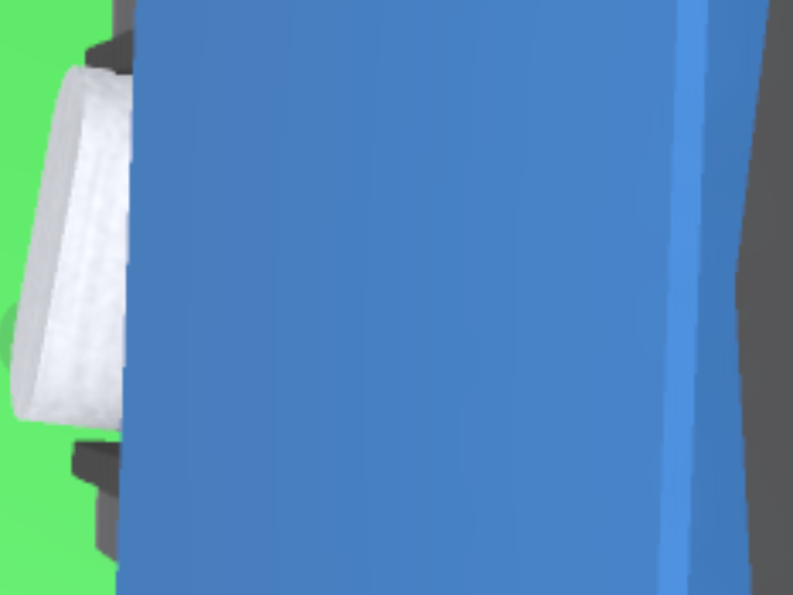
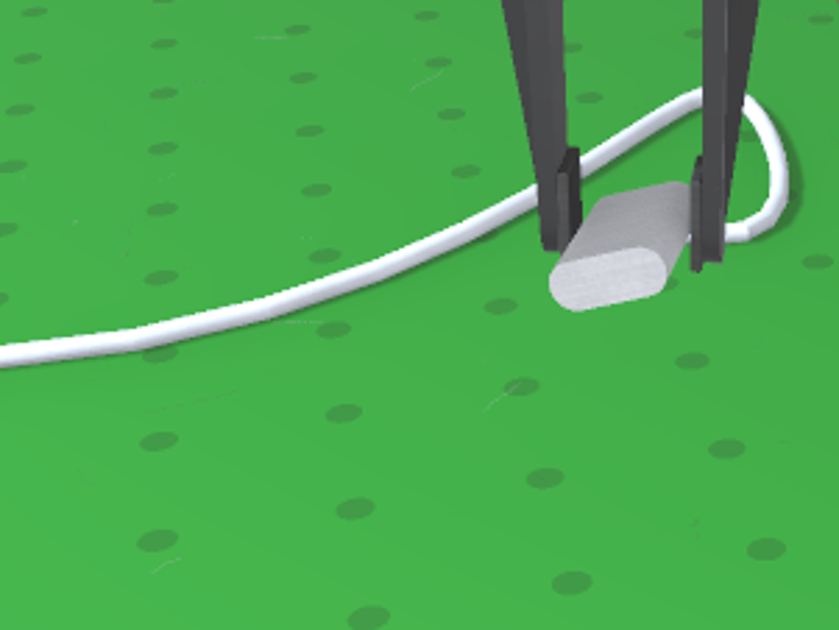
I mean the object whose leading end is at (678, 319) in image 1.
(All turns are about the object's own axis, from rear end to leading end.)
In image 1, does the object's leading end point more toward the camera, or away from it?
Away

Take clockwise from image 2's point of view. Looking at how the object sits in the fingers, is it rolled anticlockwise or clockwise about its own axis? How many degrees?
Anticlockwise, 17°

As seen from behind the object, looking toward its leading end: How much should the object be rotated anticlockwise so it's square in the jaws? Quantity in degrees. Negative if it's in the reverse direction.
17

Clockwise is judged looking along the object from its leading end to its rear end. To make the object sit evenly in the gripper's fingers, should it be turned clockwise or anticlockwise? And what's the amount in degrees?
Clockwise, 17°

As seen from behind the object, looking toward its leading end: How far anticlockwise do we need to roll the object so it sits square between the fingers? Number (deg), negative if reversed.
17
